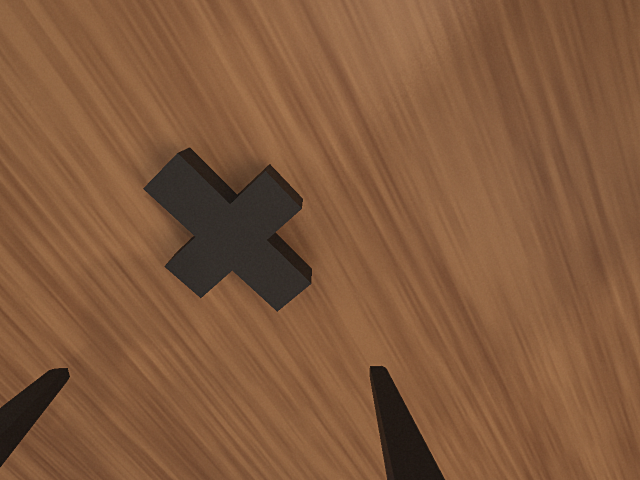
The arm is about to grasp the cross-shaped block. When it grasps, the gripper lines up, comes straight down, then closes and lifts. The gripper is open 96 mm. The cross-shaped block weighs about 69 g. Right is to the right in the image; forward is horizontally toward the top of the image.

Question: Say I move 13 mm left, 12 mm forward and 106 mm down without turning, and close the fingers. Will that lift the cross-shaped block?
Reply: Yes
